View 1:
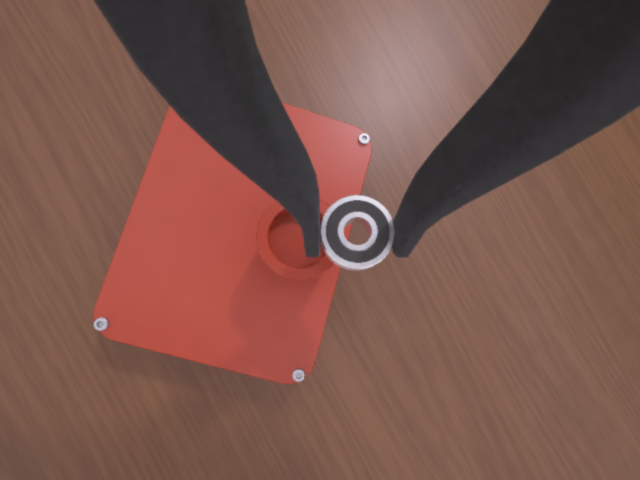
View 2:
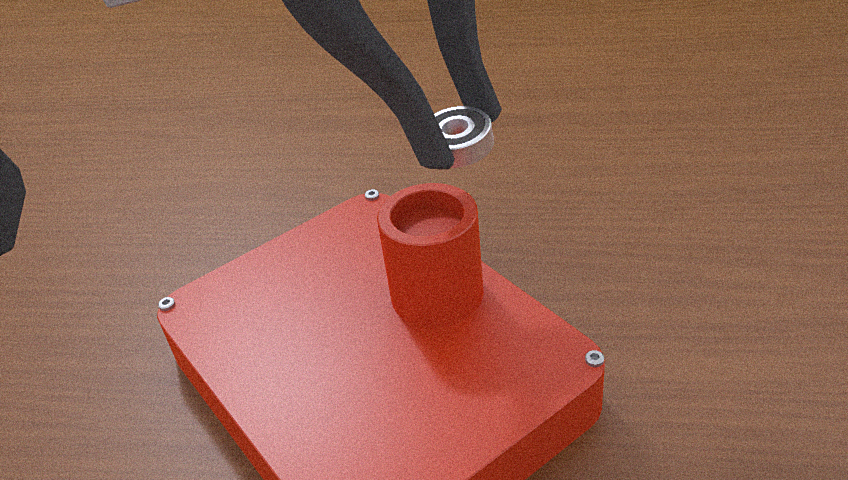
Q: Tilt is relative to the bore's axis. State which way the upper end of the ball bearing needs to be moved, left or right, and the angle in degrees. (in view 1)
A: Right, 6 degrees
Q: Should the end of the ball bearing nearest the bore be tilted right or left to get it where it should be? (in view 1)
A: left
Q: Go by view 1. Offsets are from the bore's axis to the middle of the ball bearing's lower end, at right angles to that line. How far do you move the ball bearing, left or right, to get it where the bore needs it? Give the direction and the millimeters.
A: 16 mm left
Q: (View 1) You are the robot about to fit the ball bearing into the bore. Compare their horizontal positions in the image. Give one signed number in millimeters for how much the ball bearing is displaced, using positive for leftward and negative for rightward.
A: -16 mm
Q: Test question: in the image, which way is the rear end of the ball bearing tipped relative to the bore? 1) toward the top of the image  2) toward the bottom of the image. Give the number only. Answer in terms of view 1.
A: 1
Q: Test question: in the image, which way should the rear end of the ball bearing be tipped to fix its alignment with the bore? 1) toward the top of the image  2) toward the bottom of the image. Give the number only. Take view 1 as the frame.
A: 2
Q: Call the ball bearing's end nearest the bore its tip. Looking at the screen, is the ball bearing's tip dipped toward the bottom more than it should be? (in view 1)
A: Yes
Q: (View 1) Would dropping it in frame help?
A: No
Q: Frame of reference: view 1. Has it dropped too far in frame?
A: Yes
